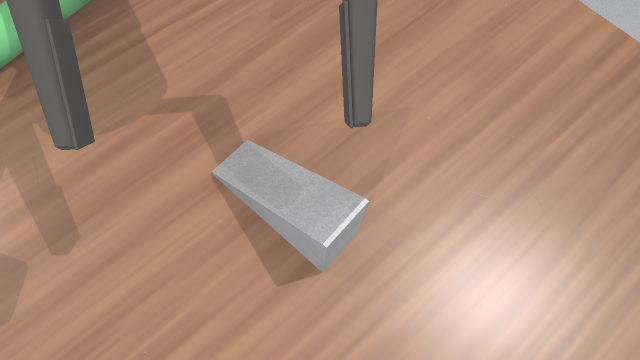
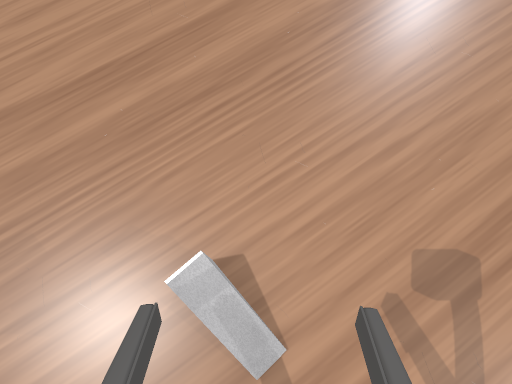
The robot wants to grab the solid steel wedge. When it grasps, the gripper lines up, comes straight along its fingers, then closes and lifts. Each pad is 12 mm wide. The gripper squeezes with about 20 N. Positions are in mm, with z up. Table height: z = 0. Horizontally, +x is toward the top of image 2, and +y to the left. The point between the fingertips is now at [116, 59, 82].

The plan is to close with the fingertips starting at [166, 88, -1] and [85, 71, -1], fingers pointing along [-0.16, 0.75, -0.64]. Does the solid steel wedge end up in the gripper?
No.
